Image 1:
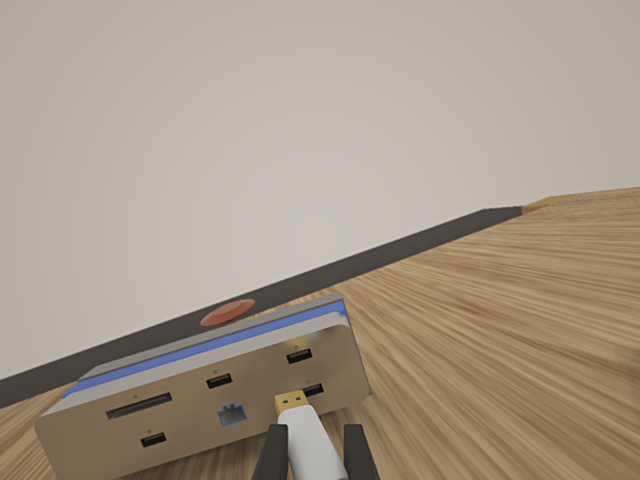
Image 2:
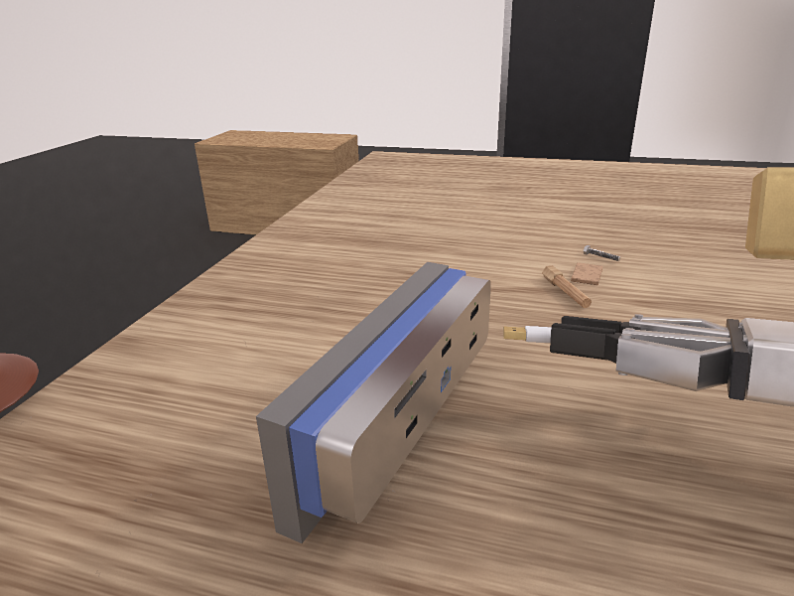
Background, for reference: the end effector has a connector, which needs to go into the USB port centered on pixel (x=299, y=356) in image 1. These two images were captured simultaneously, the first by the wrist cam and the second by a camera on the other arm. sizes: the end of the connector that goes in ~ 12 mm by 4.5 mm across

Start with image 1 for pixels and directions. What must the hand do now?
Tilt the connector's tail end 18° to the left and 7° further from the camera, pivoting on its tip. Twist it 17° anticlockwise, as seen from its tail end. Shift the connector 3 mm to the right and 7 mm nearer to the camera. Then slide it straight in.

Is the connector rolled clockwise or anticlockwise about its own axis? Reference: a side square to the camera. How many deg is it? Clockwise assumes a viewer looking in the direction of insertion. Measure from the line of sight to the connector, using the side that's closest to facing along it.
clockwise, 20°
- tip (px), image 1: (288, 397)
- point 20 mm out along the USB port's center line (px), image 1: (297, 382)
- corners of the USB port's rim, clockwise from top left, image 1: (285, 355), (309, 347), (313, 357), (288, 364)
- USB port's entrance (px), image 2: (474, 312)
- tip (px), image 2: (503, 332)
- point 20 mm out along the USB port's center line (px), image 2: (508, 319)
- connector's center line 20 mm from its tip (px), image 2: (540, 334)
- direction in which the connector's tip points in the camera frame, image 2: [-0.99, -0.05, 0.13]
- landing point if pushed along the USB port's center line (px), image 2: (470, 325)
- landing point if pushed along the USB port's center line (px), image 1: (291, 369)

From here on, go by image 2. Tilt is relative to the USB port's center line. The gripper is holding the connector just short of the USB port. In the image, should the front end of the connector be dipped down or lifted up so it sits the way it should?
up
